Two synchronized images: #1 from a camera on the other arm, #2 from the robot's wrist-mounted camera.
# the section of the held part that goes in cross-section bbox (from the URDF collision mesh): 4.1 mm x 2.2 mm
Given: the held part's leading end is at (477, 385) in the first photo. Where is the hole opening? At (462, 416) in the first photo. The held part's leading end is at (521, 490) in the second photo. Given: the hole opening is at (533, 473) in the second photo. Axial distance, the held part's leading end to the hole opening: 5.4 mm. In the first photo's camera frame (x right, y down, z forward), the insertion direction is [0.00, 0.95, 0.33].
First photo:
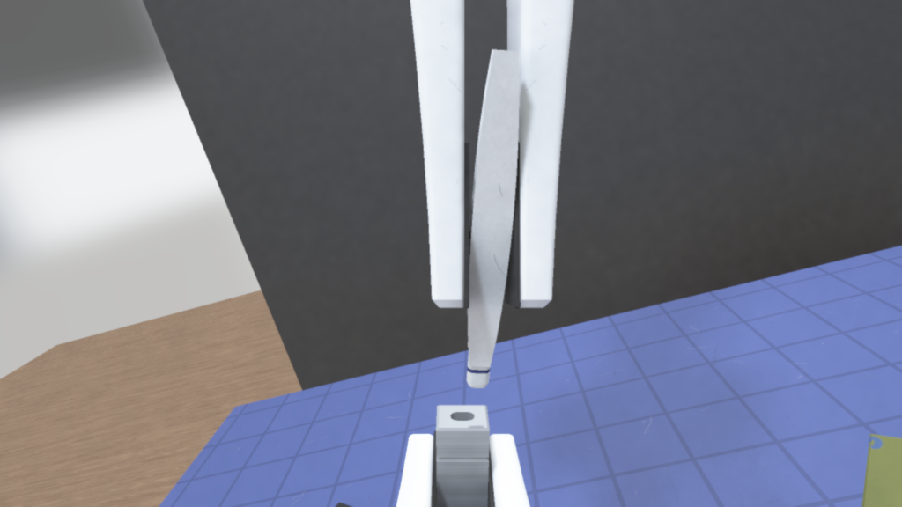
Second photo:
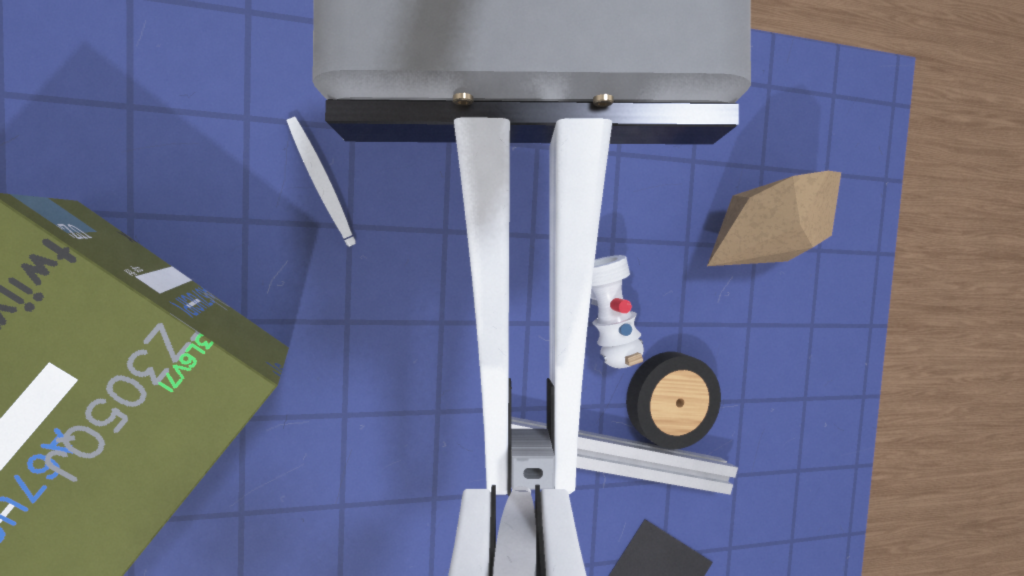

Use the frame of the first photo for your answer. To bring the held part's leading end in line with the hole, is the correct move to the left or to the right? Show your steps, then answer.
Tip at (477, 385), hole at (462, 416)
Gap along the axis ≈ 5.4 mm
Pushed straight in, it lands at (476, 410)
Its miss has a component of 14.3 px to the right
Scale that way ≈ 5.33 px/mm
Offset = 14.3 / 5.33 = 2.7 mm
=> Left

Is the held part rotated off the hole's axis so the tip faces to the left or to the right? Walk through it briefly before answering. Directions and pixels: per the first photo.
Tip at (477, 385)
50 mm back along its center line: (500, 109)
If it were straight, that would be at (482, 108)
The difference has a component of 17.7 px to the right
At about 6.46 px/mm, that's 17.7 / 6.46 = 2.7 mm
Its tail end leans asin(2.7 / 50) = 3° that way, so its tip points to the left
=> Left

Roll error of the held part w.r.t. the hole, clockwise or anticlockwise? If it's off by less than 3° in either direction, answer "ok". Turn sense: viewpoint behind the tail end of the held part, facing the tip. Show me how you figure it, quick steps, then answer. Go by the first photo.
Across its tip, its midline runs from (469, 385) to (485, 385)
Matched to the hole, that would run from (469, 385) to (485, 385)
So it's rolled about 0°
=> ok

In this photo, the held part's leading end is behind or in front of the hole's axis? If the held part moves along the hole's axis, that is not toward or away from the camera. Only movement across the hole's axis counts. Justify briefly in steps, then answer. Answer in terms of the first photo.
The first photo: tip at (477, 385), hole at (462, 416)
The second photo: tip at (521, 490), hole at (533, 473)
Let g be the gap along the axis, d the offset away from the first photo's camera, and s the offset to the right in the first photo
s ≈ 2.7 mm
In the first photo it looks 5.5 mm out along the axis: 0.81 g + 0.58 d - 0.01 s = 5.5
In the second photo it looks 3.2 mm out along the axis: 0.34 g + 0.93 d - 0.17 s = 3.2
Solving: g = 5.4 mm, d = 2.0 mm
=> Behind

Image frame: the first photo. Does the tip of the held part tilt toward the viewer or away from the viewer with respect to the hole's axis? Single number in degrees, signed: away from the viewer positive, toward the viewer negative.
1
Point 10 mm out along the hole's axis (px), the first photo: (462, 369)
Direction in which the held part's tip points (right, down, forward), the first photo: [-0.05, 0.94, 0.34]
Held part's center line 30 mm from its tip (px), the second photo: (516, 553)
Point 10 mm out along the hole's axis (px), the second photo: (535, 490)
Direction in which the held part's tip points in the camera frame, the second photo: [0.04, -0.03, 1.00]
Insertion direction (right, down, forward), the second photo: [-0.01, -0.05, 1.00]
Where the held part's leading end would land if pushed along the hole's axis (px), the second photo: (520, 481)

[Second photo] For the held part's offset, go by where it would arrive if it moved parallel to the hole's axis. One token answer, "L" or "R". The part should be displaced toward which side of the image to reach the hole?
R

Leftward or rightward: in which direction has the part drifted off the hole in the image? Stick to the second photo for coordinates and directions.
Leftward
